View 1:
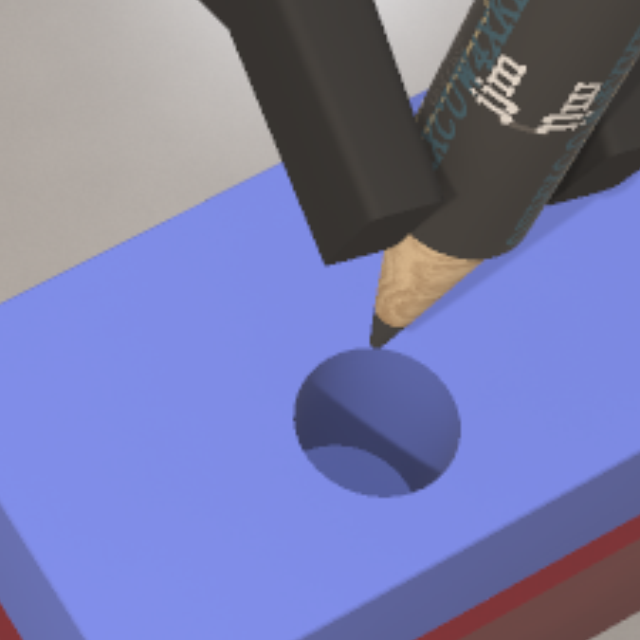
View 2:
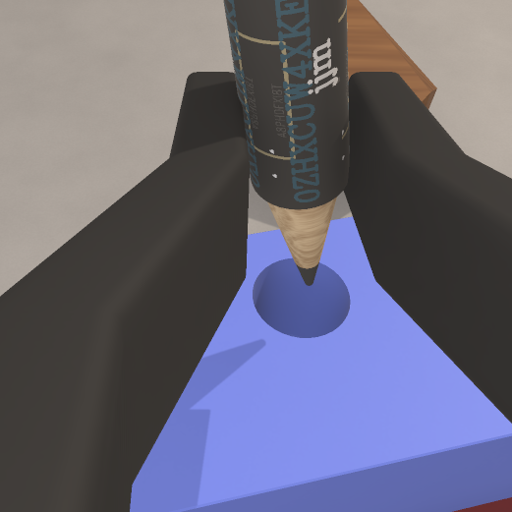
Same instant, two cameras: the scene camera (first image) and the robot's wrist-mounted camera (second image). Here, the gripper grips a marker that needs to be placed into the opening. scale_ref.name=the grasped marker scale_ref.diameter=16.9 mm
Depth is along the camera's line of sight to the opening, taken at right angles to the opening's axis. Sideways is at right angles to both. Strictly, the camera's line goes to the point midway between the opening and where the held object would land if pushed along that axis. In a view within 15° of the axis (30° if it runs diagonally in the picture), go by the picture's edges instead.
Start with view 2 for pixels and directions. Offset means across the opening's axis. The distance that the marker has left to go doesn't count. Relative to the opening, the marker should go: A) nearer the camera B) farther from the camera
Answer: B

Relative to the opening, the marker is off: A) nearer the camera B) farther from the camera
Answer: A

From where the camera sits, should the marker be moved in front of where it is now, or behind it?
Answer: behind

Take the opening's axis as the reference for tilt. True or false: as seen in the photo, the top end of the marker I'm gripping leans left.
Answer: True

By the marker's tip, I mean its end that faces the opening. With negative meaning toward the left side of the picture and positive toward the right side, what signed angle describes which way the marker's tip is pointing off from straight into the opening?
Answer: +8°

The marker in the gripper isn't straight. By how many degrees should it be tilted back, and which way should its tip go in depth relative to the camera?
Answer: 3°, tip toward the camera

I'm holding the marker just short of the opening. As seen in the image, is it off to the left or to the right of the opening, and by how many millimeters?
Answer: To the right, 1 mm

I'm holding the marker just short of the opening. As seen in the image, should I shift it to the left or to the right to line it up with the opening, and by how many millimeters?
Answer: To the left, 1 mm

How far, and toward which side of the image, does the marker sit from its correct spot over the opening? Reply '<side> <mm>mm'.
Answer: right 1mm
